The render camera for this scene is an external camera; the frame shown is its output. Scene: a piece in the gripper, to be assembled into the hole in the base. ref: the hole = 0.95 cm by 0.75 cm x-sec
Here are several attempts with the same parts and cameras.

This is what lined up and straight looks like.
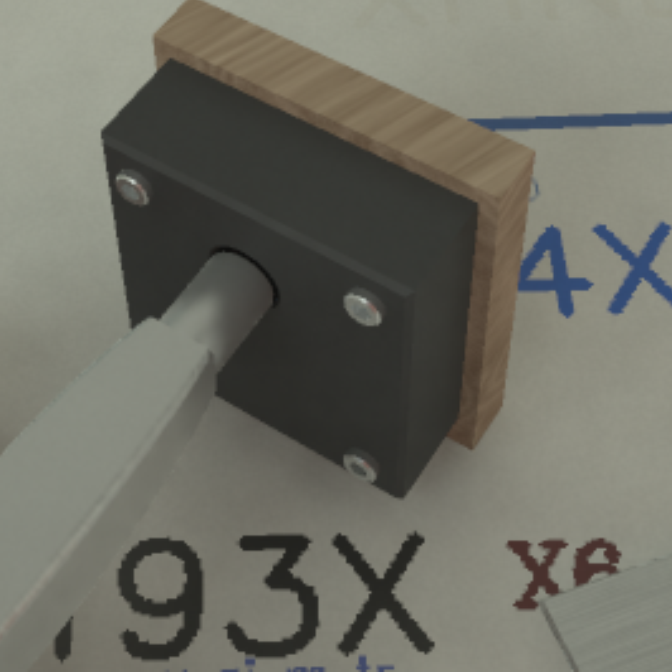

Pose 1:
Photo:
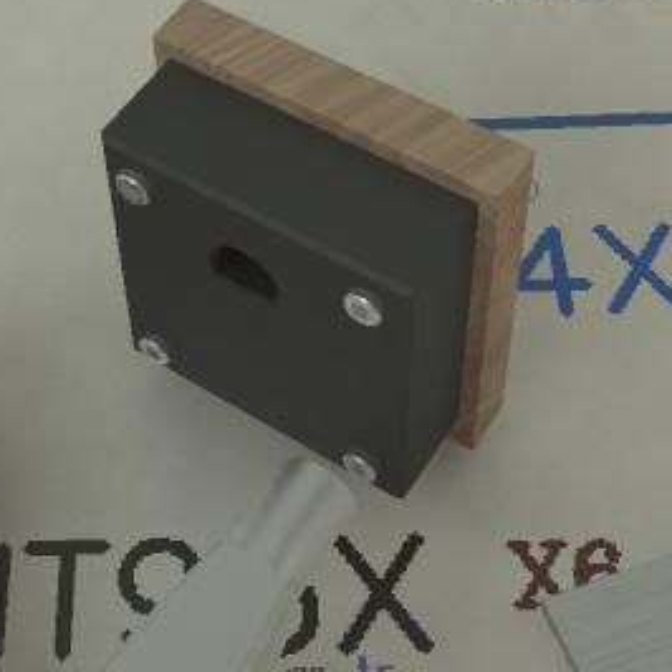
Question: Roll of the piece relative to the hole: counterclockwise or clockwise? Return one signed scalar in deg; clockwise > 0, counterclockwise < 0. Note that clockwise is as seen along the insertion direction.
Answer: 0.0
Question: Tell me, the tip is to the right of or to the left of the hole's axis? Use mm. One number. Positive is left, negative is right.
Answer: -21.0
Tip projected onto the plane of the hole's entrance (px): (408, 360)
